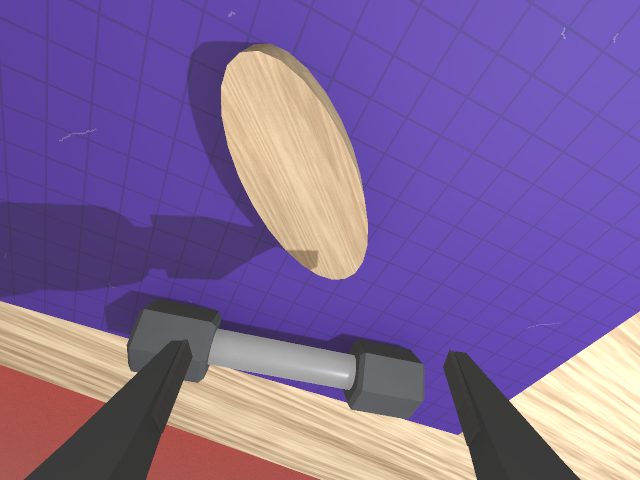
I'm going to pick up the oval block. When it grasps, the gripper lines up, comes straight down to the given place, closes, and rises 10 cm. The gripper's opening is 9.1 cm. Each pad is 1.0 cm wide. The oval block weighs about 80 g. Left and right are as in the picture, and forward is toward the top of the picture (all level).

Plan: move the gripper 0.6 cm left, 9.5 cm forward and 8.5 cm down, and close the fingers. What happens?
The fingers miss it, and close on air.

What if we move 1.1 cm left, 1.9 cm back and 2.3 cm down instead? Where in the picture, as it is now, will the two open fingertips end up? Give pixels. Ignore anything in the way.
(193, 332) and (398, 340)

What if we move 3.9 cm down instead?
(219, 276) and (422, 284)
